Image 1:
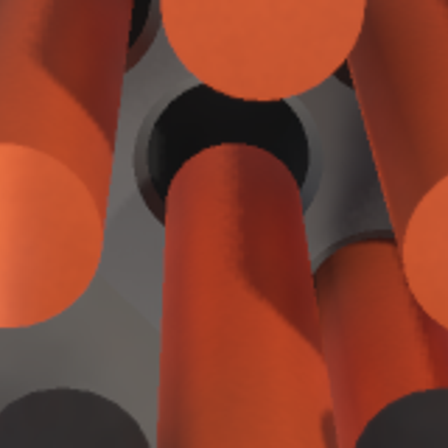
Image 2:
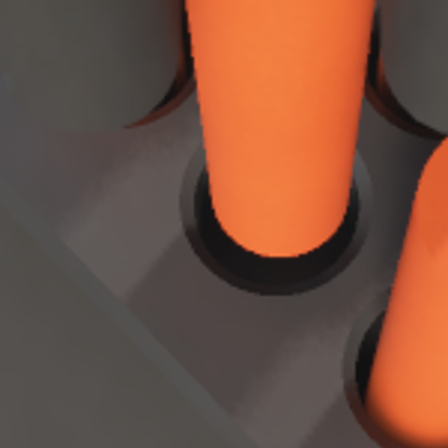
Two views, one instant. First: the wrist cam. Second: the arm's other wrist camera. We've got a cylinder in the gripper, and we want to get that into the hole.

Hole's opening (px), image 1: (228, 161)
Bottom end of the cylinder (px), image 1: (233, 207)
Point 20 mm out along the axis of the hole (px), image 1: (232, 235)
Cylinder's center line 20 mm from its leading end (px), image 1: (238, 291)
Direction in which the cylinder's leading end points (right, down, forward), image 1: [0.00, -0.30, 0.95]
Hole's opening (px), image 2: (276, 201)
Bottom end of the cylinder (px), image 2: (280, 189)
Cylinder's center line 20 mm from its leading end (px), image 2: (280, 127)
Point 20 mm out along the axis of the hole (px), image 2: (276, 143)
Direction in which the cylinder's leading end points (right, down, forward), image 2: [-0.08, 0.19, 0.98]
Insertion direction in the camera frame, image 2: [-0.08, 0.19, 0.98]
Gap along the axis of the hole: 9.4 mm
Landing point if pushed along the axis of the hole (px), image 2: (280, 215)
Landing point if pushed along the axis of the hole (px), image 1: (231, 173)
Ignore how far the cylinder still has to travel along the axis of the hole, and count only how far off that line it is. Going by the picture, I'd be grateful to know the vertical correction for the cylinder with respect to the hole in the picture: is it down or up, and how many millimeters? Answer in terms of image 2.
Up, 1.3 mm
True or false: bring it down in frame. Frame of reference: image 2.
False
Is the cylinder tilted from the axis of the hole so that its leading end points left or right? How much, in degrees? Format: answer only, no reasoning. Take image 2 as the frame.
0 degrees
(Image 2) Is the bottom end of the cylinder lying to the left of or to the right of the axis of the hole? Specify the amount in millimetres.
Right, 0.4 mm
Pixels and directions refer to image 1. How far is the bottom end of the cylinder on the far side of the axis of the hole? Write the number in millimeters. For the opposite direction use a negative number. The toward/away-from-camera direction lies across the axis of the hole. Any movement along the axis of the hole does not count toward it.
1.3
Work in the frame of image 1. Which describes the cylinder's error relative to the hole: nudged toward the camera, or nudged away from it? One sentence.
It's nudged away from the camera.
